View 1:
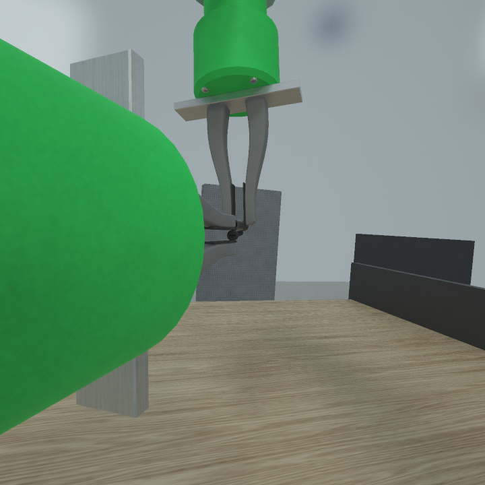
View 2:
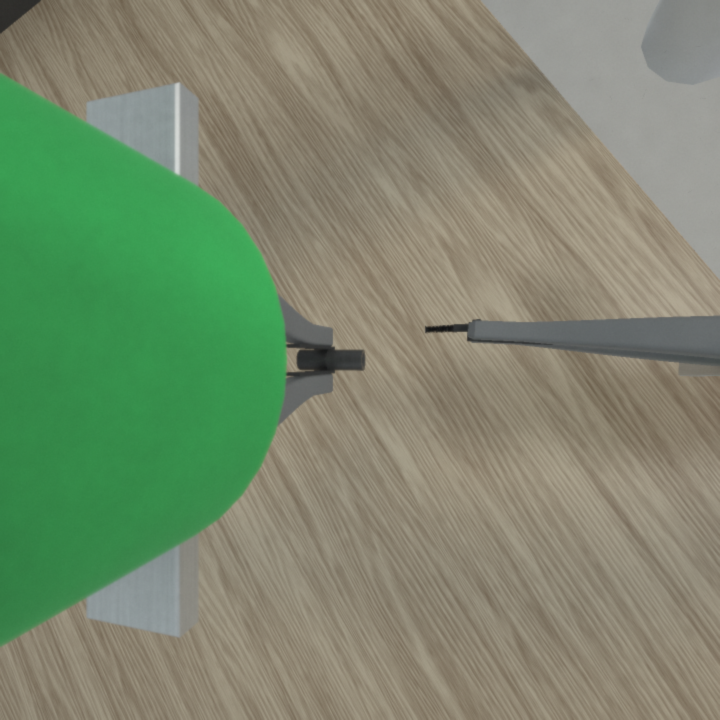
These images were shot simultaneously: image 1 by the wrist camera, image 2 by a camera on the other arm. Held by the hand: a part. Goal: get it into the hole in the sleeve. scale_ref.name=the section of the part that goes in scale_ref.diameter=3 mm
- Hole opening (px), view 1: (233, 224)
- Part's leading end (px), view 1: (241, 232)
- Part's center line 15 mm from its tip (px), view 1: (234, 234)
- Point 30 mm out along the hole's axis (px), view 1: (217, 223)
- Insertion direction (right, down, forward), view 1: [0.28, -0.02, 0.96]
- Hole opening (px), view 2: (363, 360)
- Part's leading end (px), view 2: (425, 329)
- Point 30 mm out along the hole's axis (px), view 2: (449, 360)
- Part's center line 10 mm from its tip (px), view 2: (453, 328)
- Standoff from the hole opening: 21 mm
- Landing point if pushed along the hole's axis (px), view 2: (366, 330)
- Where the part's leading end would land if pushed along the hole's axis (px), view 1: (250, 232)
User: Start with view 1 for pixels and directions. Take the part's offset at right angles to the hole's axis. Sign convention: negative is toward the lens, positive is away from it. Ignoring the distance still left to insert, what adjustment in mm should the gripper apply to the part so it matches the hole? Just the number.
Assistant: 12
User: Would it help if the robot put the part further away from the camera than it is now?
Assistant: Yes
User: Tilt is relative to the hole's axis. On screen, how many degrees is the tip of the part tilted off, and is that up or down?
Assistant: 5°, up
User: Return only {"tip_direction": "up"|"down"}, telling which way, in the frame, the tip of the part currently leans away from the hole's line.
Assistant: {"tip_direction": "up"}
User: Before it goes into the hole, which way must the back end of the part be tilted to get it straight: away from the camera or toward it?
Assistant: The back end must be tilted 3° away from the camera.
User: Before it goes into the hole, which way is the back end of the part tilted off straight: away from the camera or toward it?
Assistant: The back end is tilted 3° toward the camera.
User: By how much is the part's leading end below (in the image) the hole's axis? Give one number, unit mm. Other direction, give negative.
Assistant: 5
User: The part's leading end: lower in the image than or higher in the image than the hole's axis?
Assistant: Lower
